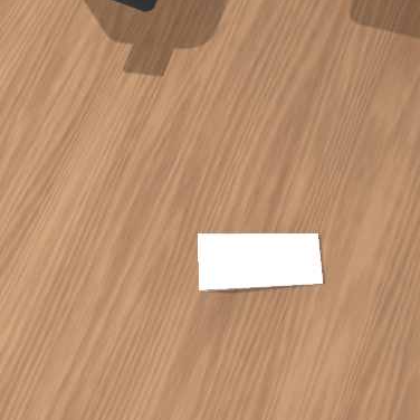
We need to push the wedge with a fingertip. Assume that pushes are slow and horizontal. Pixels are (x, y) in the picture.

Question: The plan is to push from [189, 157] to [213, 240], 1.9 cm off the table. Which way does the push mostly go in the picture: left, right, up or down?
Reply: down

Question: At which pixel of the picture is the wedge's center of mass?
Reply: [246, 261]

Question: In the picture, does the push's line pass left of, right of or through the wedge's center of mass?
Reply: Left of it

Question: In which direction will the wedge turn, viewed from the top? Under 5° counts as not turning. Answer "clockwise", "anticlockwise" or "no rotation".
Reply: anticlockwise
